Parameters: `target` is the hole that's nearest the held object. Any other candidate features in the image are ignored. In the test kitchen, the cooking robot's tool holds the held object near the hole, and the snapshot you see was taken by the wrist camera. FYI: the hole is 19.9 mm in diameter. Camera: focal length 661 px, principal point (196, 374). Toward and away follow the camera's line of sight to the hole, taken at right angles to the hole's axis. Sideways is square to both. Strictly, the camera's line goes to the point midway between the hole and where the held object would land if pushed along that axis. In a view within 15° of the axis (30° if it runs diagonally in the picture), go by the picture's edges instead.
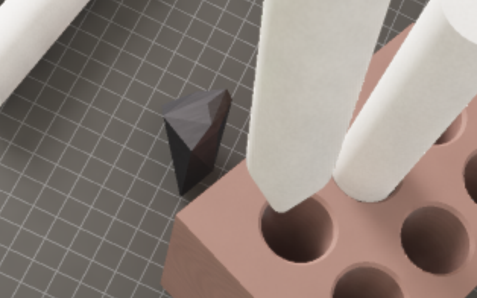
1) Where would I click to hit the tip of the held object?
(280, 203)
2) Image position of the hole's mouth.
(298, 226)
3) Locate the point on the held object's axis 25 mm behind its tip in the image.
(295, 135)
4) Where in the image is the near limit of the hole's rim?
(280, 255)
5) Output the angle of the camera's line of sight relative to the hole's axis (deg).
30°
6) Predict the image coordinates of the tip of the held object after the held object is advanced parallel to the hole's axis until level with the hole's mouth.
(265, 231)
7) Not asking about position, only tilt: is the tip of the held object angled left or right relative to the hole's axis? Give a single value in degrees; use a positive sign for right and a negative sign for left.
9
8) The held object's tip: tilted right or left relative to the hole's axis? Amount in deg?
Right, 9°
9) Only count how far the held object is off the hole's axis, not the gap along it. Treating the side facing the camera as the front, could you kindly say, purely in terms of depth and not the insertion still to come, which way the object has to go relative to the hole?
Toward the back
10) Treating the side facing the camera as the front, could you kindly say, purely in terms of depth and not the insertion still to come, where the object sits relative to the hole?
In front of it
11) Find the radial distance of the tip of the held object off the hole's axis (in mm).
9 mm
